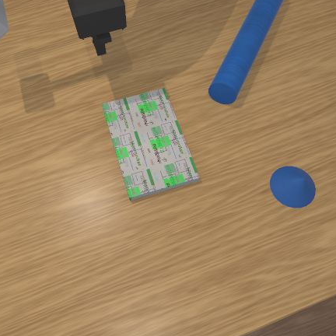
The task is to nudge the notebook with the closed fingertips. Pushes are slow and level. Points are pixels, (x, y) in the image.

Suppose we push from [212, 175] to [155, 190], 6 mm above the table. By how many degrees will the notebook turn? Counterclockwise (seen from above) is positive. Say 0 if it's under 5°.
-32
